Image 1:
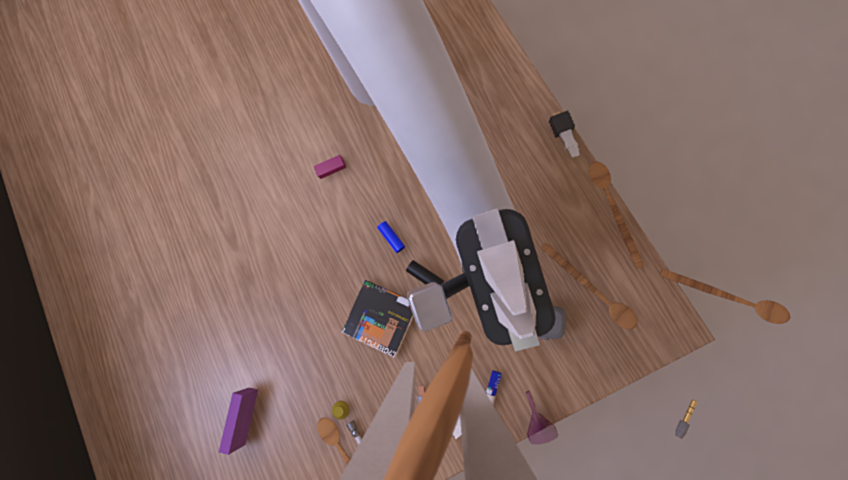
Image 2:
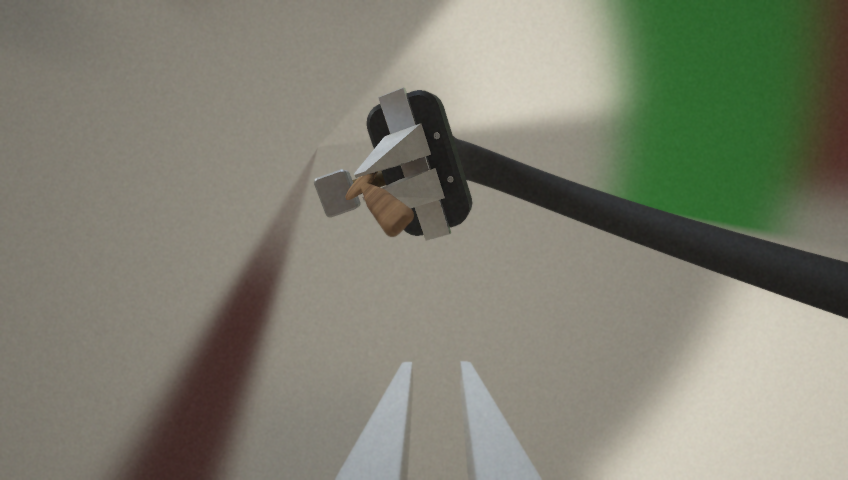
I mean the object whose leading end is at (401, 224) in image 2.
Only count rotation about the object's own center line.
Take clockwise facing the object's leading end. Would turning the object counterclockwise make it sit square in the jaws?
No

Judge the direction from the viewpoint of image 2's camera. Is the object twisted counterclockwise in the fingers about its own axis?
Yes

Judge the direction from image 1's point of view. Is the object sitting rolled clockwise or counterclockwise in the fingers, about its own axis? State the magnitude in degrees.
Clockwise, 27°

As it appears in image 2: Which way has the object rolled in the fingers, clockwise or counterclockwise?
Counterclockwise
